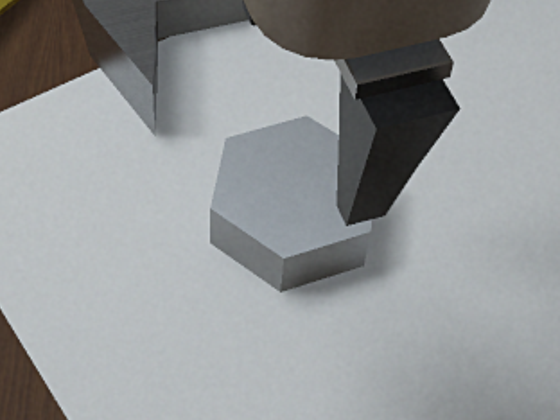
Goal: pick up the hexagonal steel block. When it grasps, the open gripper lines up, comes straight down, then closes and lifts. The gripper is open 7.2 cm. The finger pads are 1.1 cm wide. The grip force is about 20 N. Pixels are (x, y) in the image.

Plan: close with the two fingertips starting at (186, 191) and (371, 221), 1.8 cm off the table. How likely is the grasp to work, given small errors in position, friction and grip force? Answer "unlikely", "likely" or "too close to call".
too close to call
